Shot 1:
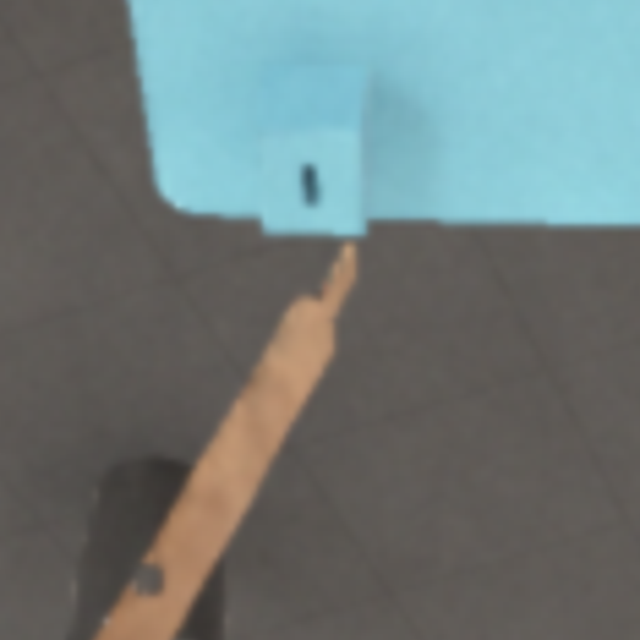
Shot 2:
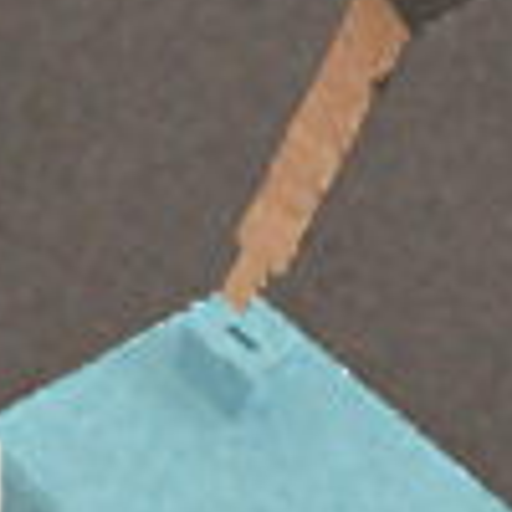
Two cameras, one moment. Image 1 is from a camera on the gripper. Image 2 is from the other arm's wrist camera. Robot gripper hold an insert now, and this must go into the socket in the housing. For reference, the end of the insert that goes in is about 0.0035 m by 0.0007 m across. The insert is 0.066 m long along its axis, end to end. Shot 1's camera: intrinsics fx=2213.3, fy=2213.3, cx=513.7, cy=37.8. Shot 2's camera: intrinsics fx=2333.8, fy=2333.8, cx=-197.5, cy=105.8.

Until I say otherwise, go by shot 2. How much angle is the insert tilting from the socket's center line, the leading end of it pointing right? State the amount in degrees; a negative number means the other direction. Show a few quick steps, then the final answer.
Leading end at x=232, y=305
30 mm back along its center line: x=359, y=60
If it were straight, that would be at x=294, y=80
The difference has a component of 57.5 px right
At about 10.92 px/mm, that's 57.5 / 10.92 = 5.3 mm
Its back end leans asin(5.3 / 30) = 10° that way, so its leading end points left
So: -10
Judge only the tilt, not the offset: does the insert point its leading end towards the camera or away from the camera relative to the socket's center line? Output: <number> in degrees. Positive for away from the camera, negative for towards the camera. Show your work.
If it were straight, the insert would be seen about 46° from end-on
It's seen about 61° from end-on
Its back end leans 61 - 46 = 15° away from the camera, so its leading end points towards the camera
So: -15
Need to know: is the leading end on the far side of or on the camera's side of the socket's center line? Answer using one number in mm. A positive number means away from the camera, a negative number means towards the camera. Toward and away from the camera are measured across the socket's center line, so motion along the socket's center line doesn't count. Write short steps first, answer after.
Shot 2: leading end at x=232, y=305, socket at x=242, y=338
Shot 1: leading end at x=351, y=260, socket at x=310, y=186
Let g be the gap along the axis, d the offset away from shot 2's camera, and s the offset to the right in shot 2
s ≈ -1.8 mm
In shot 2 it looks 2.9 mm out along the axis: 0.71 g + 0.7 d = 2.9
In shot 1 it looks 3.4 mm across the axis (right is positive): -0.72 d - 0.69 s = 3.4
Solving: g = 7.0 mm, d = -3.0 mm
So: -3.0
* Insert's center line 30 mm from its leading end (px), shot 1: x=145, y=620
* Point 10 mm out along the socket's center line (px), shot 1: x=294, y=293
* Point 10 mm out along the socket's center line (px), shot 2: x=261, y=270
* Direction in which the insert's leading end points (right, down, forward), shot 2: [-0.31, 0.82, 0.49]
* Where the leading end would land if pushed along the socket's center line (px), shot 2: x=219, y=352
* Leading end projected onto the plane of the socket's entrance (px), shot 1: x=360, y=186
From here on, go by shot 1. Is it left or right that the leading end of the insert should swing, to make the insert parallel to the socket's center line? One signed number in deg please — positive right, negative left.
-17
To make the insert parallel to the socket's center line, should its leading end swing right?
No
